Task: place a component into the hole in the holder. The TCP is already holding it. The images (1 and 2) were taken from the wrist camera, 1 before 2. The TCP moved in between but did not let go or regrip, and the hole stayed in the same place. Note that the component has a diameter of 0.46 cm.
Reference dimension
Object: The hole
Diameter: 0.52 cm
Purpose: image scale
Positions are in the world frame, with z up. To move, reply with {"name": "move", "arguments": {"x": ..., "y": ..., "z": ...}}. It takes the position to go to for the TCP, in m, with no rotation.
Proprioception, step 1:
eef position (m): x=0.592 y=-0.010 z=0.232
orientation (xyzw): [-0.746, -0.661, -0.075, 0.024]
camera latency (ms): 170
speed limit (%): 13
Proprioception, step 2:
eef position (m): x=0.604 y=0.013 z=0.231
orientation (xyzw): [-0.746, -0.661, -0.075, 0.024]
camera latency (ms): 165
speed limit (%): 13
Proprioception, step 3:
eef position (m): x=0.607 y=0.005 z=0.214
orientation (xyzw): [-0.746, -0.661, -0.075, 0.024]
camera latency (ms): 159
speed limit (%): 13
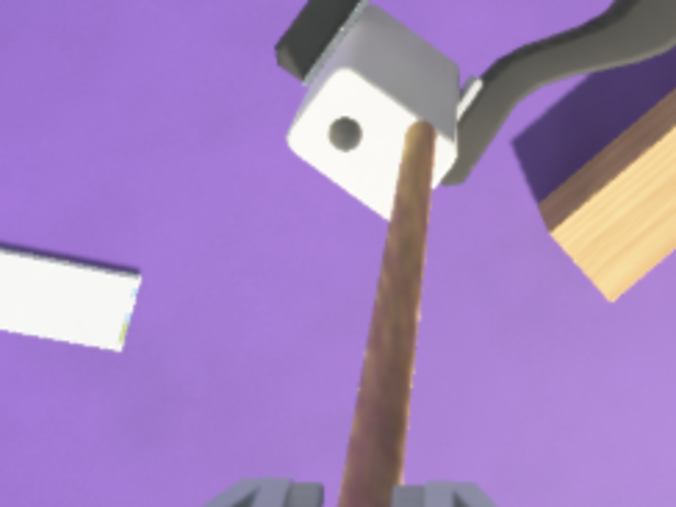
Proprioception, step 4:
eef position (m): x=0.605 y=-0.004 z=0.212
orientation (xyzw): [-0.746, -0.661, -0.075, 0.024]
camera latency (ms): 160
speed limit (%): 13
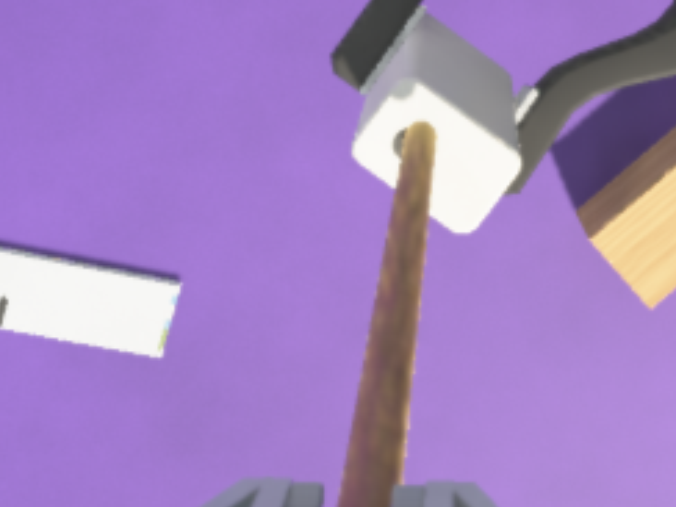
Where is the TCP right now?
x=0.605 y=-0.004 z=0.212
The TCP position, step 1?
x=0.592 y=-0.010 z=0.232
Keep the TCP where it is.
{"name": "move", "arguments": {"x": 0.605, "y": -0.004, "z": 0.212}}
